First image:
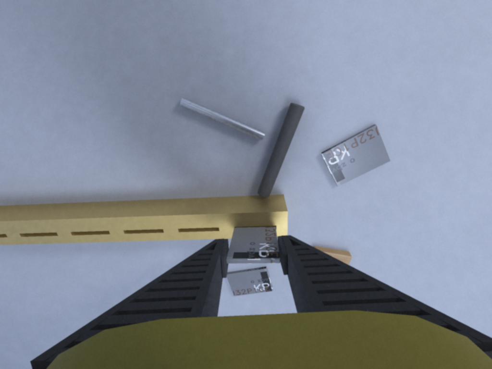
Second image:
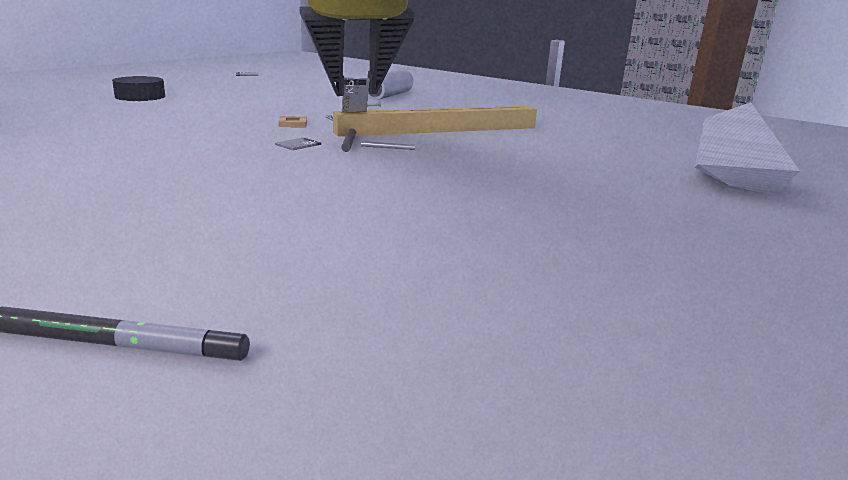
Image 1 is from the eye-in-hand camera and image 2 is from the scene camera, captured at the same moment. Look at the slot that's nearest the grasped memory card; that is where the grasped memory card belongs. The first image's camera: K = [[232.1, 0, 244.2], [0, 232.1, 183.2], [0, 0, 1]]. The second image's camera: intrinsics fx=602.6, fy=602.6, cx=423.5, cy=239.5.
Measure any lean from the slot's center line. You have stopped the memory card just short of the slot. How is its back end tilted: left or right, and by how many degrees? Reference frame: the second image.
Right, 3.6°
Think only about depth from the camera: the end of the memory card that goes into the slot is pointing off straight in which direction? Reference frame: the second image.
Away from the camera
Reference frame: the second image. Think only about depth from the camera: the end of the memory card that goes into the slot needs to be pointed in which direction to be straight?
Toward the camera
